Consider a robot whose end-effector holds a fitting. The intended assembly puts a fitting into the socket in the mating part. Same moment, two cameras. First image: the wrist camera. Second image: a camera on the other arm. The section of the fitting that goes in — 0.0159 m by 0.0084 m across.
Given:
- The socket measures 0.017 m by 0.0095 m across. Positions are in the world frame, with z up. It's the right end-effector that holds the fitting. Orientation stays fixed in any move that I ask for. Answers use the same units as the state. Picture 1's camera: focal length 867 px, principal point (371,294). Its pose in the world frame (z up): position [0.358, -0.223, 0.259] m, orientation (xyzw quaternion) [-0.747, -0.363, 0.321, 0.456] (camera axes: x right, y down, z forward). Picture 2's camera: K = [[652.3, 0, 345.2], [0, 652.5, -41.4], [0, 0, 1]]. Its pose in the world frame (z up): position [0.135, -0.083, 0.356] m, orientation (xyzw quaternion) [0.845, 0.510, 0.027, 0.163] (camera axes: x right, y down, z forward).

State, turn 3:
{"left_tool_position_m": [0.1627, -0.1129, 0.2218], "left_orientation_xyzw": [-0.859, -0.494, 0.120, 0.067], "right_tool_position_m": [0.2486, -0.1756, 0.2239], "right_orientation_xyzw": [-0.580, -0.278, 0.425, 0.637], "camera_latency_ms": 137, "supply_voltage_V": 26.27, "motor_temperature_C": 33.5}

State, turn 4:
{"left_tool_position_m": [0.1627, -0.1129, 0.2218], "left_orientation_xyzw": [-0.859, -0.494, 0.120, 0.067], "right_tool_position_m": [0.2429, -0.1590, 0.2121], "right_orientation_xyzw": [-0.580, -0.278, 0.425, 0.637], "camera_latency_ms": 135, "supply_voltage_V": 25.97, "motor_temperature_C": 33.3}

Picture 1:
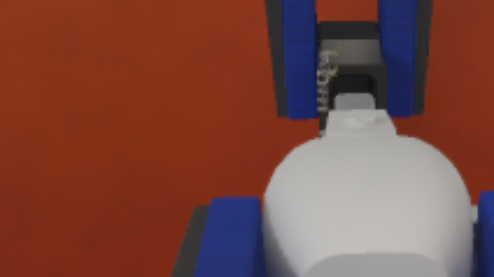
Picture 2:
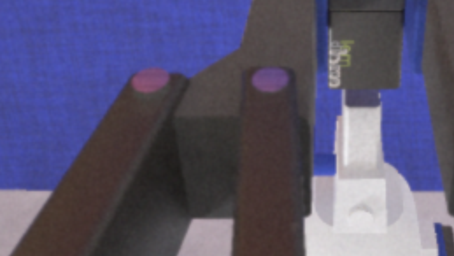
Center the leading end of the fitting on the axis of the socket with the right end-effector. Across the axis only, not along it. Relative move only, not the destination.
[0.0000, 0.0000, 0.0000]
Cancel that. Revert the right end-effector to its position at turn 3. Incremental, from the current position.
[0.0057, -0.0166, 0.0118]
